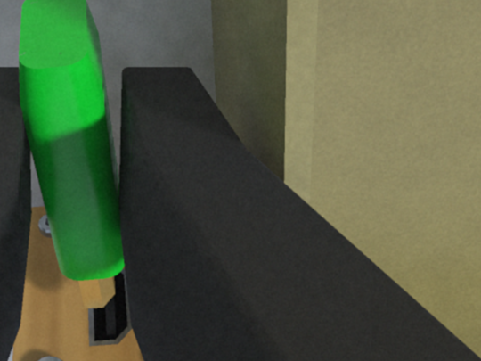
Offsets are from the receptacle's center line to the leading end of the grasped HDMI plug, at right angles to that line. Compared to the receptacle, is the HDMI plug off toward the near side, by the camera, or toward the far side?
Toward the far side, 2 mm.
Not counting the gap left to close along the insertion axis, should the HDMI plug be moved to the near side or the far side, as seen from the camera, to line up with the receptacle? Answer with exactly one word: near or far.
near
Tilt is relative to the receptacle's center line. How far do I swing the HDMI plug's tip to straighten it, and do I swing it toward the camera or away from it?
6°, toward the camera
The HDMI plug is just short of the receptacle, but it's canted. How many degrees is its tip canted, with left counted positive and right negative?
-2°
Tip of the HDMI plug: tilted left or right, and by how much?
Right by 2°
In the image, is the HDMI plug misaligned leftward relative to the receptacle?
Yes
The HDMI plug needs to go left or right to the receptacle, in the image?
Right
